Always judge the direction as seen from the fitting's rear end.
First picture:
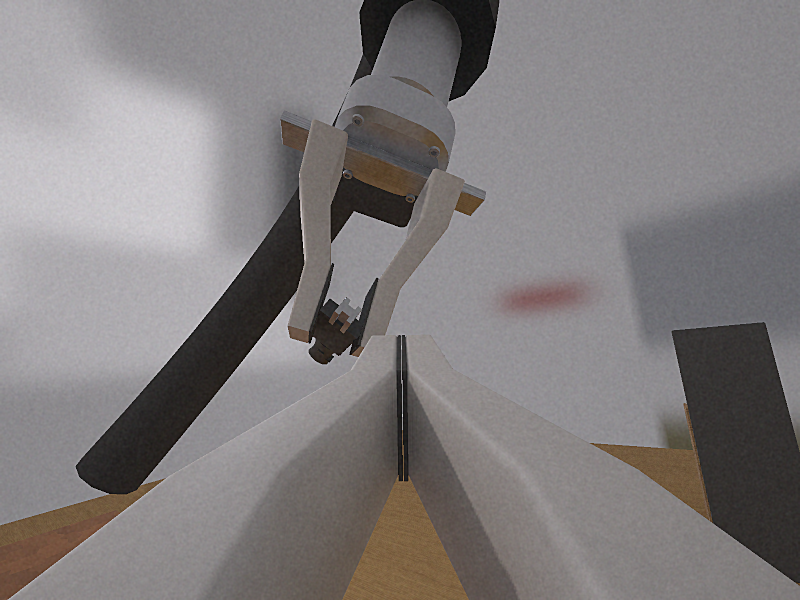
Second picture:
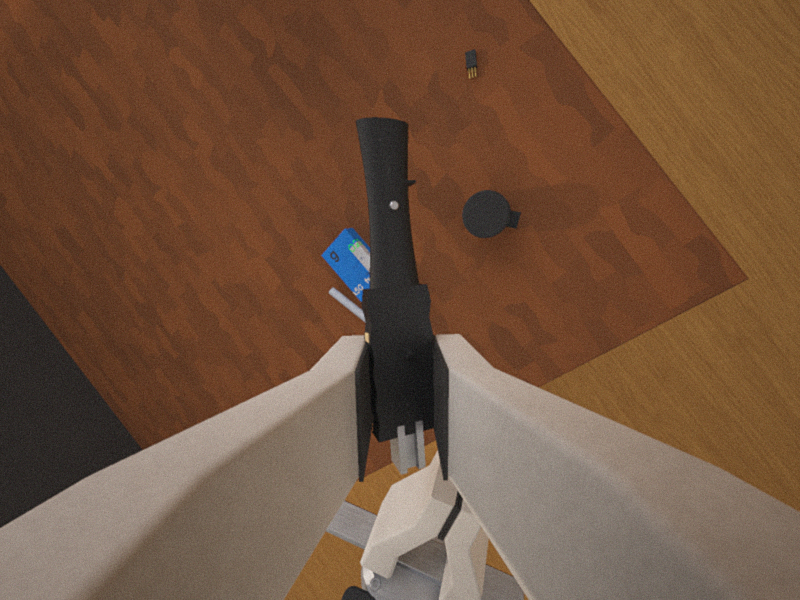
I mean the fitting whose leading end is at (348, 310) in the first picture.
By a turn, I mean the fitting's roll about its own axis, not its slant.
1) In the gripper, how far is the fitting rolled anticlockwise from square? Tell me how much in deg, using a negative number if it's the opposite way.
21
